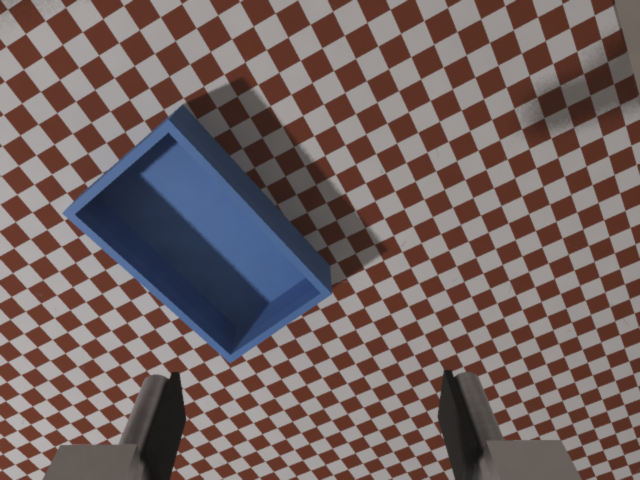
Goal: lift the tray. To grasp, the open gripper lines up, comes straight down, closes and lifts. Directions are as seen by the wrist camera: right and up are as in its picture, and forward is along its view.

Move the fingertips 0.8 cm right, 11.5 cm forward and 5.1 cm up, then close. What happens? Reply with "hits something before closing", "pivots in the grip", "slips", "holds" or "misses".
holds

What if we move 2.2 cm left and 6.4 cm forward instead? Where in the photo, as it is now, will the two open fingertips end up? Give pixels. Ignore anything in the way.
[169, 352] and [354, 350]
